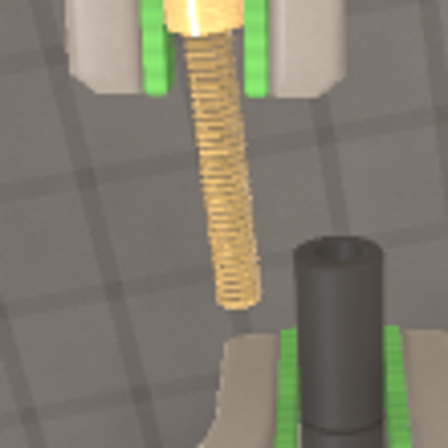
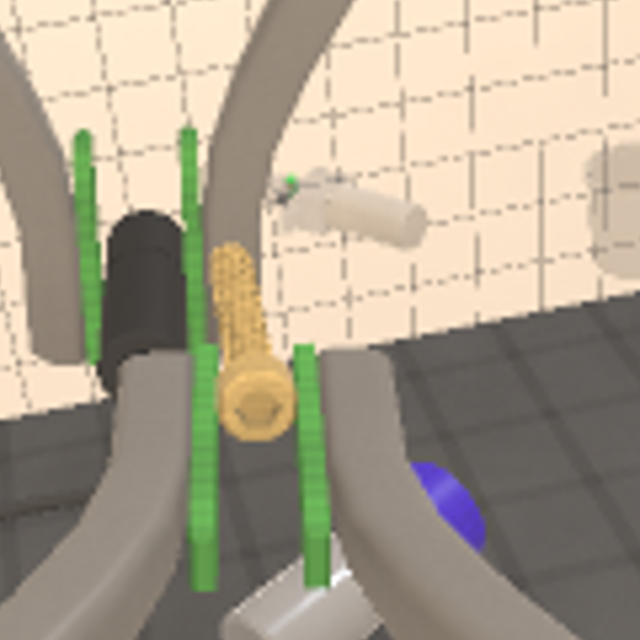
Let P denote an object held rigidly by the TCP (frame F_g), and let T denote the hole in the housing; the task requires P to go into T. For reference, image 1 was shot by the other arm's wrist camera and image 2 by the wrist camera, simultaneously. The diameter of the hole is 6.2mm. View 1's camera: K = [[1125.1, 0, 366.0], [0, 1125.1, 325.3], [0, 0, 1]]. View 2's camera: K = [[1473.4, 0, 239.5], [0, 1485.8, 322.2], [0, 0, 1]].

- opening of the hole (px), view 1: [338, 250]
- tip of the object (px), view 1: [239, 298]
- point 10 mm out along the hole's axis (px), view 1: [336, 171]
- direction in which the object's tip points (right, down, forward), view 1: [0.05, 0.88, 0.48]
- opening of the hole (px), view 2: [142, 373]
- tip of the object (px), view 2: [230, 262]
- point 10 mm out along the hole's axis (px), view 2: [141, 418]
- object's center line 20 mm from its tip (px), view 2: [245, 341]
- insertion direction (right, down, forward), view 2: [-0.04, -0.49, 0.87]
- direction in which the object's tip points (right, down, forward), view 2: [-0.08, -0.44, 0.89]
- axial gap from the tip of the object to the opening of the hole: 0.03 cm
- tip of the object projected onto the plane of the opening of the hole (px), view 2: [230, 261]
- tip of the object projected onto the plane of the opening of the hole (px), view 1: [240, 301]

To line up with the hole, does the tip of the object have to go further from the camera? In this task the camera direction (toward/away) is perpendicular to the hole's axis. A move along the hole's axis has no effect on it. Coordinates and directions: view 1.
yes

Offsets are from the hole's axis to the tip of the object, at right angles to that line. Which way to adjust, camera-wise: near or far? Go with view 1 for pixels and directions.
Far.

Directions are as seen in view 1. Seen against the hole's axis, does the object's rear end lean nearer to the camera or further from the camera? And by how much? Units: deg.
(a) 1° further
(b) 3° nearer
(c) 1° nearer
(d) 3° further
b

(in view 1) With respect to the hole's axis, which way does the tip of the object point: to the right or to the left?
right

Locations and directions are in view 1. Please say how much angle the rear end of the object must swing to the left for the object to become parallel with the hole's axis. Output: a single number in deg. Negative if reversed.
-3

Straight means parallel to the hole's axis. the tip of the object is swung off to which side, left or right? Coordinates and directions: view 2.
left
